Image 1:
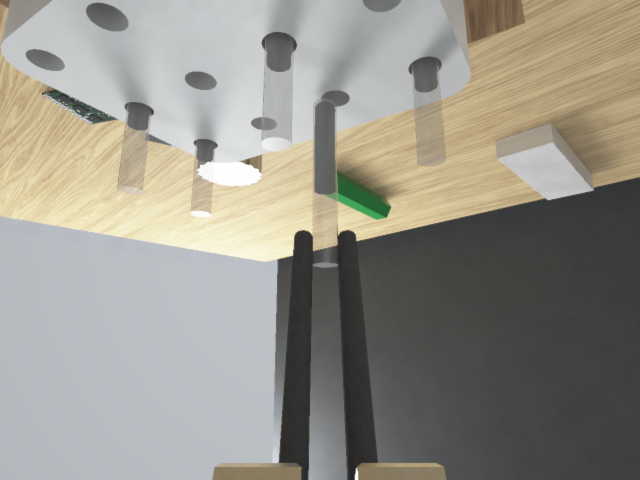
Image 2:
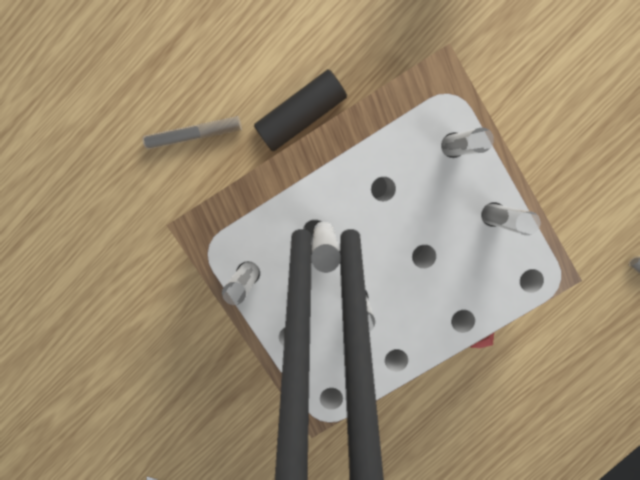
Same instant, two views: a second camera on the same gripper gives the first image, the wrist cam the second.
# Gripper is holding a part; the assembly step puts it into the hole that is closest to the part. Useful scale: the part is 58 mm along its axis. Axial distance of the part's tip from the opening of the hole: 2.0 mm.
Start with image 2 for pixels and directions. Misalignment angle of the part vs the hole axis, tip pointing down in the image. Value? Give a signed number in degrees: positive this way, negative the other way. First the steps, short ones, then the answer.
Tip at (324, 231)
50 mm back along its center line: (325, 253)
If it were straight, that would be at (325, 253)
The difference has a component of 0.0 px down in the image
At about 3.32 px/mm, that's 0.0 / 3.32 = 0.0 mm
Its back end leans asin(0.0 / 50) = 0° that way
Final answer: 0

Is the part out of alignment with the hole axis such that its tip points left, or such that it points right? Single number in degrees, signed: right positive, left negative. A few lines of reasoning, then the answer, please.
Tip at (324, 231)
50 mm back along its center line: (325, 253)
If it were straight, that would be at (325, 253)
The difference has a component of 0.0 px left
At about 3.38 px/mm, that's 0.0 / 3.38 = 0.0 mm
Its back end leans asin(0.0 / 50) = 0° that way
Final answer: 0

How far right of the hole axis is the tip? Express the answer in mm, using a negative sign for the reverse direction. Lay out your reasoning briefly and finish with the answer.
Tip at (324, 231), hole at (314, 231)
Gap along the axis ≈ 2.0 mm
Pushed straight in, it lands at (324, 230)
Its miss has a component of 9.3 px right
Scale that way ≈ 2.46 px/mm
Offset = 9.3 / 2.46 = 3.8 mm
Final answer: 3.8

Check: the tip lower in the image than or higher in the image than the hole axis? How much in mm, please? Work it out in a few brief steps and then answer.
Tip at (324, 231), hole at (314, 231)
Gap along the axis ≈ 2.0 mm
Pushed straight in, it lands at (324, 230)
Its miss has a component of 0.9 px up in the image
Scale that way ≈ 2.44 px/mm
Offset = 0.9 / 2.44 = 0.4 mm
Final answer: 0.4 mm higher

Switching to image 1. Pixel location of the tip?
(324, 104)

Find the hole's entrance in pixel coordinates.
(335, 98)

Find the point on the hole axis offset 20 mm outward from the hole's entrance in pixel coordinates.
(335, 150)

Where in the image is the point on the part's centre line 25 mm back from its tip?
(324, 170)

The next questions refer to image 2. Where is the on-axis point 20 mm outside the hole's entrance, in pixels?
(314, 239)

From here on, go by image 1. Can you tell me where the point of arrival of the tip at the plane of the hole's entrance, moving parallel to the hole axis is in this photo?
(324, 99)

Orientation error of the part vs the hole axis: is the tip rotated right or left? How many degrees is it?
0 degrees

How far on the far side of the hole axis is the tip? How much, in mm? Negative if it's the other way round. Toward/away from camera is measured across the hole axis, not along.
0.3
